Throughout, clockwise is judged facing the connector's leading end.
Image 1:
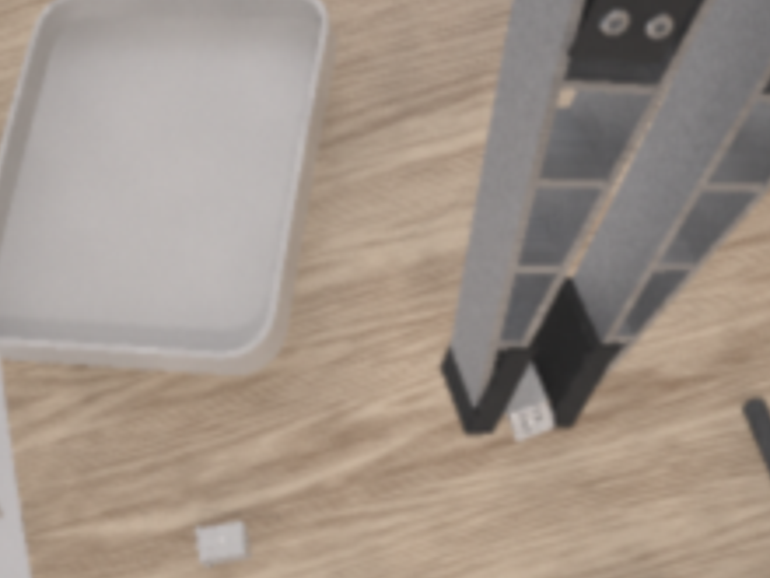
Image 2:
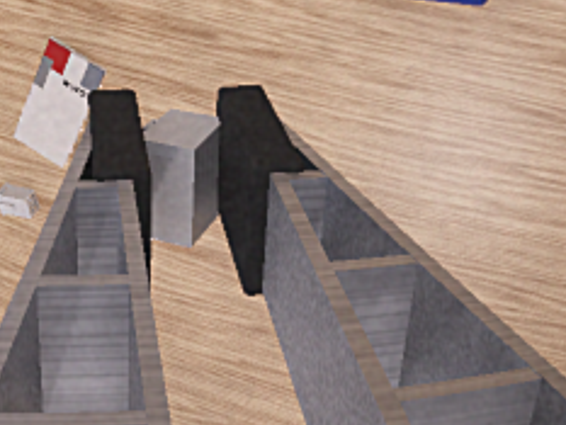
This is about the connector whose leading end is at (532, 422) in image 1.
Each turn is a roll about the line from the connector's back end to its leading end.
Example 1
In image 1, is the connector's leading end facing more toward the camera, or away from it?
Toward
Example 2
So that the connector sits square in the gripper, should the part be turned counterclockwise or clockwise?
Clockwise
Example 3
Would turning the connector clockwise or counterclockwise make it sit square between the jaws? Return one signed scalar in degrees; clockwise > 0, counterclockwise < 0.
30
